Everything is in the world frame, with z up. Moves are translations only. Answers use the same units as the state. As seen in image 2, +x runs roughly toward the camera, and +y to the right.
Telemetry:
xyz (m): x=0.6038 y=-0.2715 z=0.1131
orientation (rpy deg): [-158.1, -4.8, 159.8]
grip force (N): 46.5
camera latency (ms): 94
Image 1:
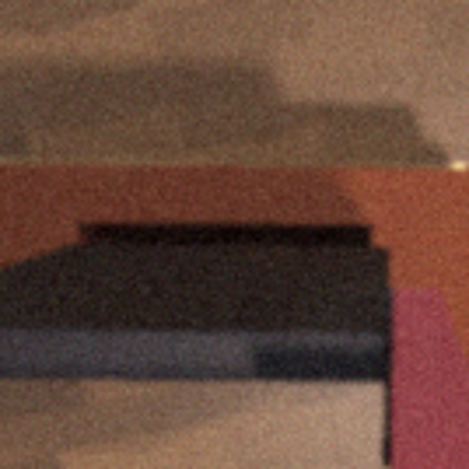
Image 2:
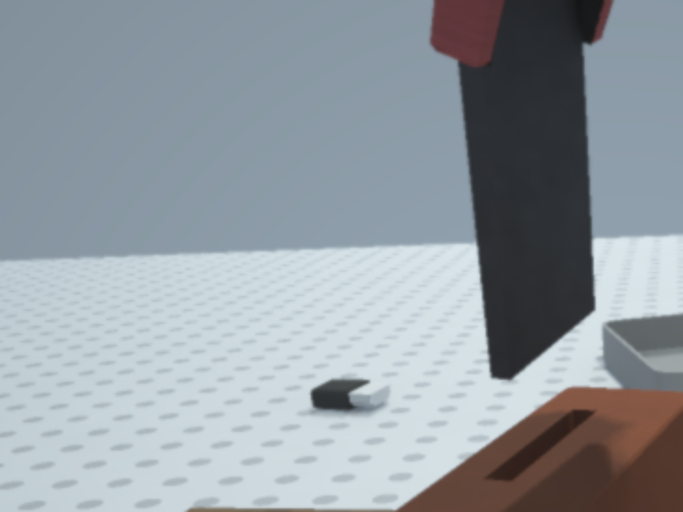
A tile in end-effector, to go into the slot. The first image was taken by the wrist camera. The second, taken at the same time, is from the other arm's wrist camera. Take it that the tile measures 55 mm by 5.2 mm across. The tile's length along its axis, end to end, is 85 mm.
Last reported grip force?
46.5 N

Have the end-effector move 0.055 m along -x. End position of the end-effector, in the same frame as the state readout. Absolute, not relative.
x=0.5488 y=-0.2715 z=0.1131
